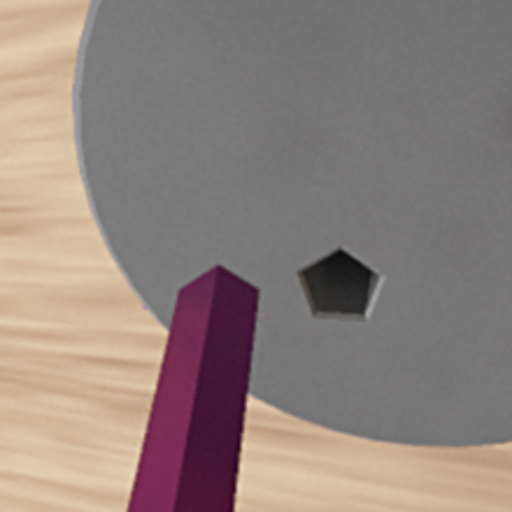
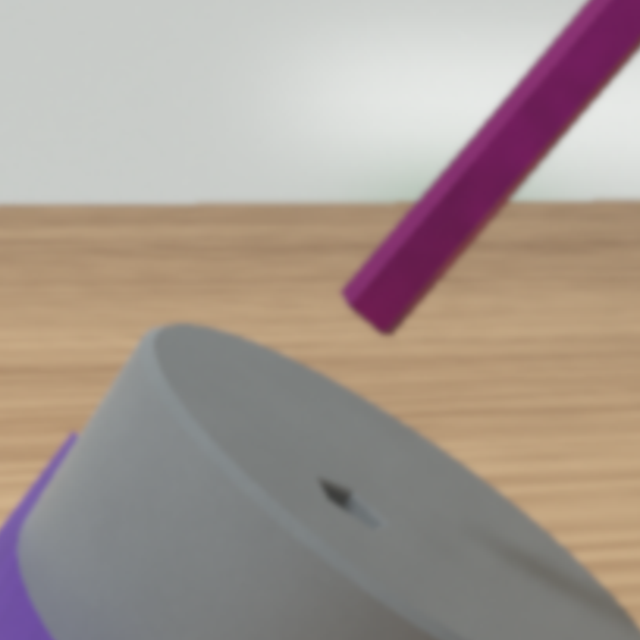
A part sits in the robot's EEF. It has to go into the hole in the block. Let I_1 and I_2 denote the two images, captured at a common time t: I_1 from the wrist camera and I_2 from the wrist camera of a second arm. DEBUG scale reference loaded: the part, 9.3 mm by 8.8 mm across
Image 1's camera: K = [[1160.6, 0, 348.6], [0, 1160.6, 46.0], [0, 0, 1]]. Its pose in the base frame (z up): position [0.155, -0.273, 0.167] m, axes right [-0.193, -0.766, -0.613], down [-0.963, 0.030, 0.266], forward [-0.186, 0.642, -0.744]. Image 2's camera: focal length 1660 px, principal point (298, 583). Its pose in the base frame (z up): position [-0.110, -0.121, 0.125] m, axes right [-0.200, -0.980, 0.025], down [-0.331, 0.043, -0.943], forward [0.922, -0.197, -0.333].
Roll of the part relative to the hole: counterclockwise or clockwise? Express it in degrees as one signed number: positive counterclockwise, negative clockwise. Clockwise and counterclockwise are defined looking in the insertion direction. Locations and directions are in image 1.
0.0
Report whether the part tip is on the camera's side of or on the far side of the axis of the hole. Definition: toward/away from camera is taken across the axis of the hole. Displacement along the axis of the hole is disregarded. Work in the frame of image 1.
Camera's side
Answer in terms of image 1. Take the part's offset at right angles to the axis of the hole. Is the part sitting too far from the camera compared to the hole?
No
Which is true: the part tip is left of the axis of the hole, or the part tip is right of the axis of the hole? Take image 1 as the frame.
Left
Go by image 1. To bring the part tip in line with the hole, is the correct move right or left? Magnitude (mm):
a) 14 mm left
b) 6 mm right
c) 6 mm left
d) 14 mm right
d
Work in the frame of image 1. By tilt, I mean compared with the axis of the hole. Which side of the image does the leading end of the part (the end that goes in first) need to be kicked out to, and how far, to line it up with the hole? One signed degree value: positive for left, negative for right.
-6.1°
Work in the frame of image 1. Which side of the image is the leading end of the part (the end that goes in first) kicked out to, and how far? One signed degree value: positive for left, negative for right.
6.1°
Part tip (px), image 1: (219, 300)
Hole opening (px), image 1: (340, 286)
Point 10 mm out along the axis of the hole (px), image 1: (332, 329)
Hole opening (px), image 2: (352, 503)
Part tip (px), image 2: (365, 316)
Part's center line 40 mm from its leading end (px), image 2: (570, 77)
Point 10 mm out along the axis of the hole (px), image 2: (395, 443)
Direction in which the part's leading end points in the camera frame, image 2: [-0.64, 0.71, 0.29]
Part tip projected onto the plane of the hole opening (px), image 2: (282, 436)
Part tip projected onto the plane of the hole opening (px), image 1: (251, 216)
